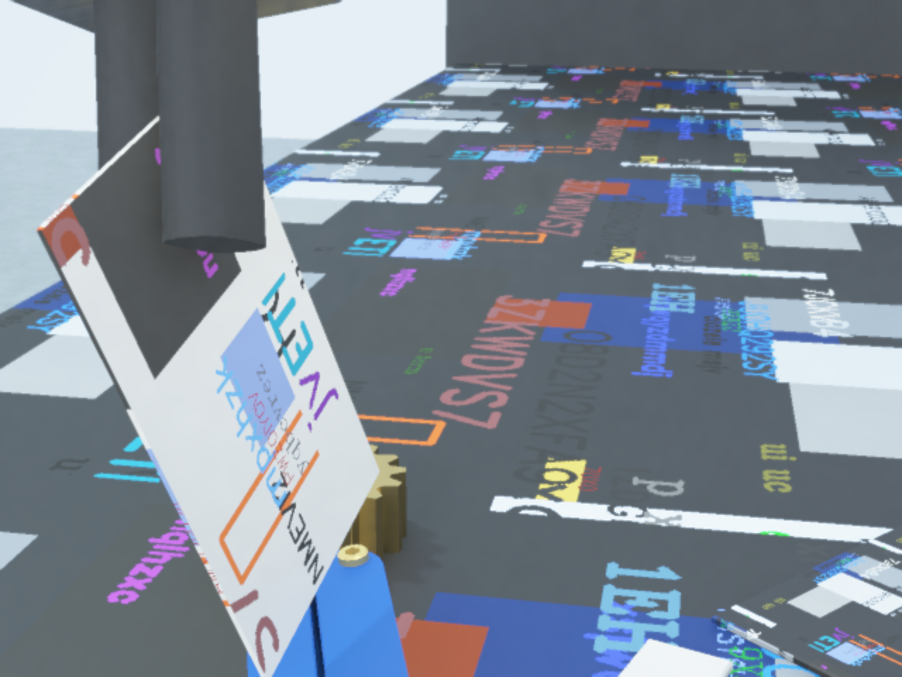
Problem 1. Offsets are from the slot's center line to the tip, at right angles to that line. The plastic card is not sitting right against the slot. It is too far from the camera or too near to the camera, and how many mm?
Too far from the camera, by 4.3 mm.
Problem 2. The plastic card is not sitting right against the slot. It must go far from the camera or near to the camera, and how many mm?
Near to the camera, by 4.3 mm.
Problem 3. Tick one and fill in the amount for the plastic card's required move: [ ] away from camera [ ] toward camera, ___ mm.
Toward camera, 4.3 mm
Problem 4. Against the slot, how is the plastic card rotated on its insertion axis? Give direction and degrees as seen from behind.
Clockwise 29°
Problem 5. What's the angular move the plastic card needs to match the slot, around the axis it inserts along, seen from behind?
29 degrees counterclockwise
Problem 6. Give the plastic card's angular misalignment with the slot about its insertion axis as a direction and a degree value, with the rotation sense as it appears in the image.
clockwise 29 deg
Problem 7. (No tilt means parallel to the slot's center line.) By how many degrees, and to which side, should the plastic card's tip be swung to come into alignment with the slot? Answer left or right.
12 degrees, left
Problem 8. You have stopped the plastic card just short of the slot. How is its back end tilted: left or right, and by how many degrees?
Left, 12°
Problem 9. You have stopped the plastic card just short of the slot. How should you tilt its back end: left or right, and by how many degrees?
Right, 12°
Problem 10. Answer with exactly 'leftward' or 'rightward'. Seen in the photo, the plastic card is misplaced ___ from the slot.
rightward
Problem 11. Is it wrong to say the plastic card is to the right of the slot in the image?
No
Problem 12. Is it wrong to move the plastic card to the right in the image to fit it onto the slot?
Yes
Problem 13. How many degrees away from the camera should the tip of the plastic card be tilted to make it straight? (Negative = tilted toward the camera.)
-10°
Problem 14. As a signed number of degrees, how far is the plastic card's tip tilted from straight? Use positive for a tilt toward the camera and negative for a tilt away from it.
-10°
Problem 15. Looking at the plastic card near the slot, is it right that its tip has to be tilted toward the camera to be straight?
Yes
